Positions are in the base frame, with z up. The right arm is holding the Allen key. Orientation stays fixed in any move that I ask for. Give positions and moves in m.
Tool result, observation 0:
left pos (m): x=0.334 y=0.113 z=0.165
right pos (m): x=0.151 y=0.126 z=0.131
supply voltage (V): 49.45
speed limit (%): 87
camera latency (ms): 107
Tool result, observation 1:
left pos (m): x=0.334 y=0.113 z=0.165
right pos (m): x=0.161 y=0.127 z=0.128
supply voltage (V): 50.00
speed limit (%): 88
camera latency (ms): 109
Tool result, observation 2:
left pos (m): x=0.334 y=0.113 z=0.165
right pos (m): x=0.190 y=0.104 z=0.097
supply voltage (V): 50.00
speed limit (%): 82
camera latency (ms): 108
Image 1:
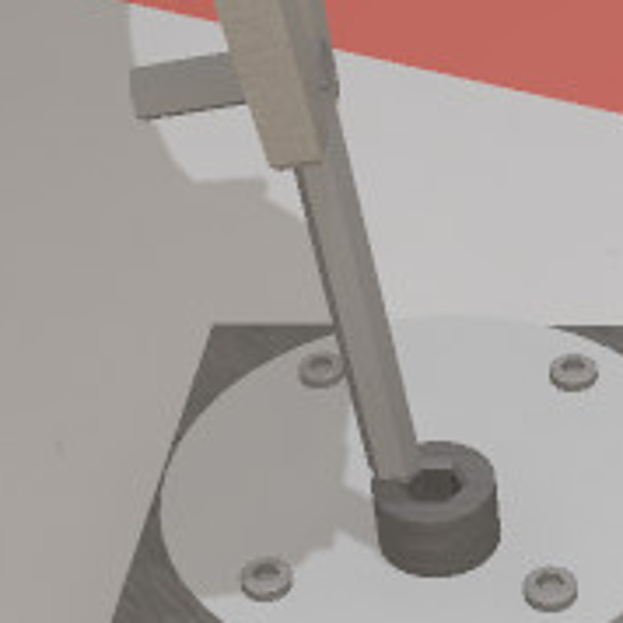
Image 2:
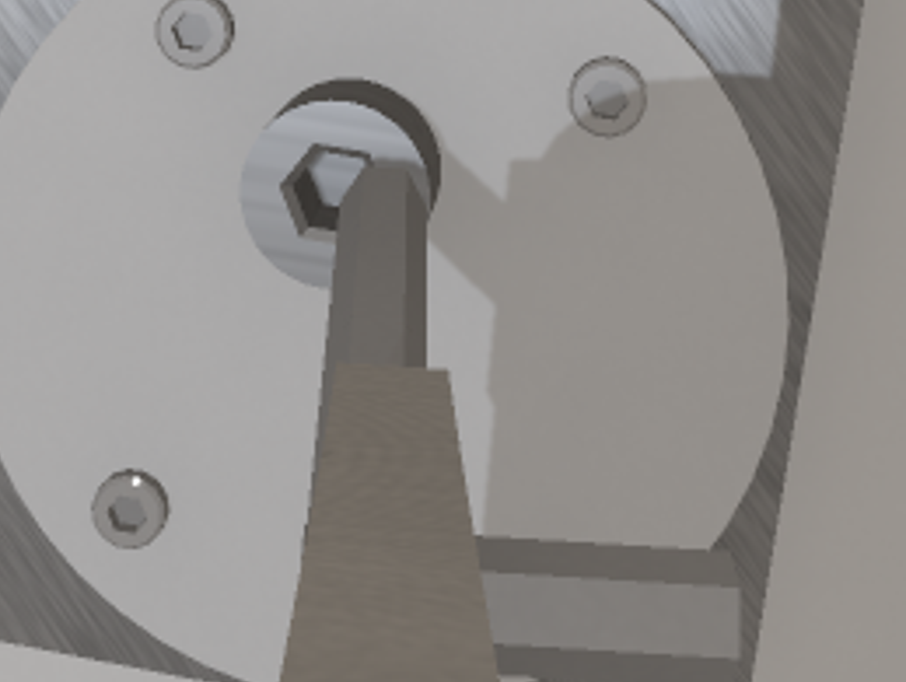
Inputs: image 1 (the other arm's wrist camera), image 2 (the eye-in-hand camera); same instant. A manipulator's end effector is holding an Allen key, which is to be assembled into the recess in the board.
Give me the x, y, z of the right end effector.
x=0.190 y=0.104 z=0.097
